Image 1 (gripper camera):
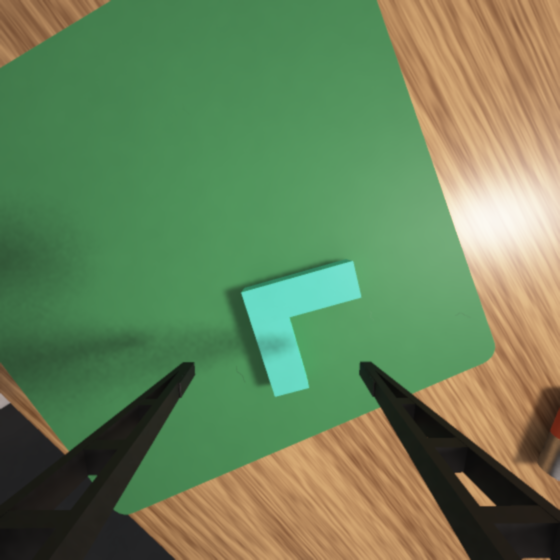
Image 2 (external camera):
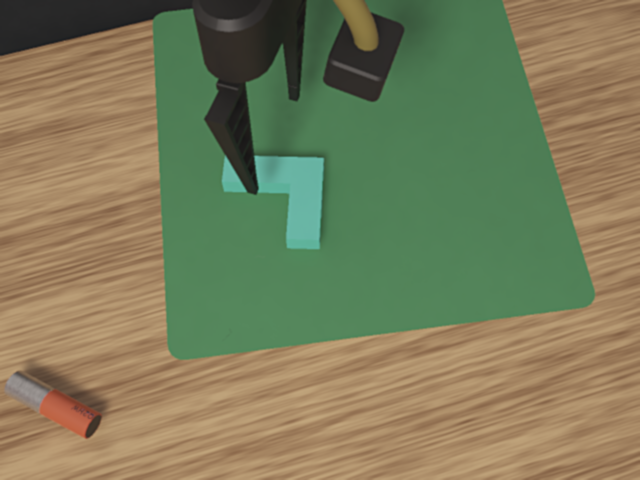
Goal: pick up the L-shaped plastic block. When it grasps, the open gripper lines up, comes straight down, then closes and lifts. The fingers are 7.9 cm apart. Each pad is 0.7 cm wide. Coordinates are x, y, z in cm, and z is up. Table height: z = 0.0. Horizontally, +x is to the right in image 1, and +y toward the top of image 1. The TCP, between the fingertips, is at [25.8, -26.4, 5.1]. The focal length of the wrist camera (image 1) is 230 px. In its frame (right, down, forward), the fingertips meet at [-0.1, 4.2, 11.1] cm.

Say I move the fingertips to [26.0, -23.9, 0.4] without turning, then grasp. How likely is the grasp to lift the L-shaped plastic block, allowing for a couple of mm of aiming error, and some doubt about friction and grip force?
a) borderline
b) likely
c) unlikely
c

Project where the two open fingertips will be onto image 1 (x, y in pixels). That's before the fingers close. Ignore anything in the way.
[221, 293] and [340, 293]

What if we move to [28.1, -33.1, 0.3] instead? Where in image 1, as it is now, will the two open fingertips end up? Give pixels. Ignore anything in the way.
[254, 416] and [361, 415]

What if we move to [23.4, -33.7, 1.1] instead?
[187, 431] and [299, 430]
